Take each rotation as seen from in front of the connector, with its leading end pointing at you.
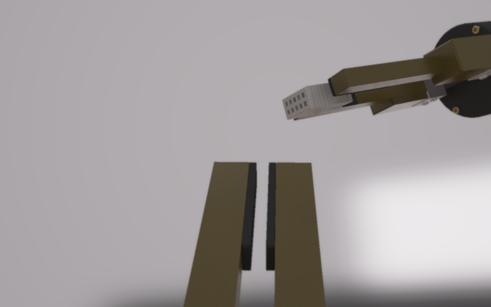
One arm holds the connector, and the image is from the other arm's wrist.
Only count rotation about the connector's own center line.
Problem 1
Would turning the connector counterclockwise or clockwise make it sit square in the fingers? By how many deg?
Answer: 4° counterclockwise
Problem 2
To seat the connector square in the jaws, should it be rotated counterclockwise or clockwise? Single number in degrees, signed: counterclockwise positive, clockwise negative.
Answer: 4
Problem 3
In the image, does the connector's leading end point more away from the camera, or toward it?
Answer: toward
